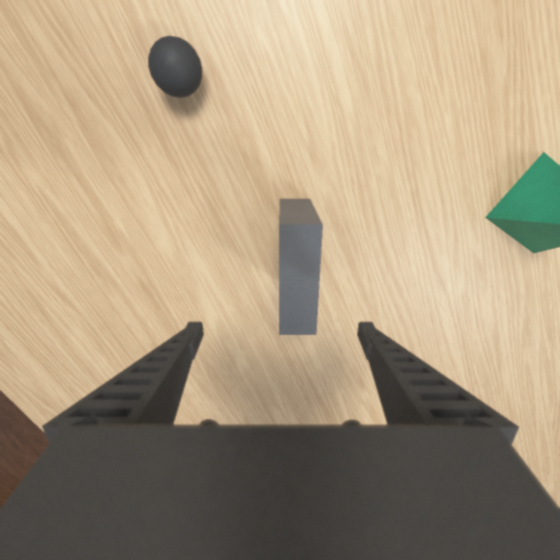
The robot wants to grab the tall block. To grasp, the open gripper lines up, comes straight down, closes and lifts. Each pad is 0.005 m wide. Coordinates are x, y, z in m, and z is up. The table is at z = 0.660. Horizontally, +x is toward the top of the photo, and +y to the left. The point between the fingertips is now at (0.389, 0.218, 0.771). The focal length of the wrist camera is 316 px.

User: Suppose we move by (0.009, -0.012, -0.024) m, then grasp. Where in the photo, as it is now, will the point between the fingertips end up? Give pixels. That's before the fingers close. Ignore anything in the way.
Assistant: (303, 290)

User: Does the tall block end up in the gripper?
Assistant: No

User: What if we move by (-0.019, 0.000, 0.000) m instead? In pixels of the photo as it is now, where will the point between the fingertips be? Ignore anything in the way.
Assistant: (280, 360)

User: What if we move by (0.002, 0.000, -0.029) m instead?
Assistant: (280, 298)

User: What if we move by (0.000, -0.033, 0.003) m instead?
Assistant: (350, 331)

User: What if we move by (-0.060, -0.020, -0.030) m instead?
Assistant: (311, 382)

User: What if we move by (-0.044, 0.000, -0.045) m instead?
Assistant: (280, 347)

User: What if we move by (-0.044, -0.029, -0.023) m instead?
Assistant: (328, 368)

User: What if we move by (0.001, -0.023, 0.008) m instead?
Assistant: (329, 336)

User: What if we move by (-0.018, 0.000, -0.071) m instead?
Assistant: (280, 295)
